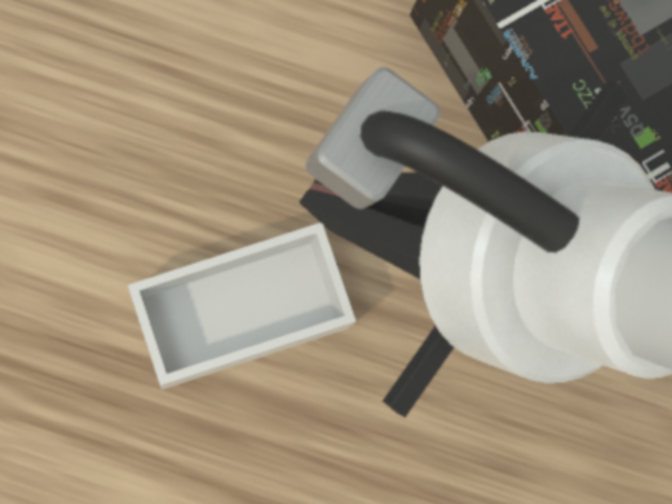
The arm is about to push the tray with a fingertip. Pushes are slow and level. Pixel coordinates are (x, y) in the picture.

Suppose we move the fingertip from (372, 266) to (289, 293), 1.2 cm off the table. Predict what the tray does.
It slides along with almost no turn.
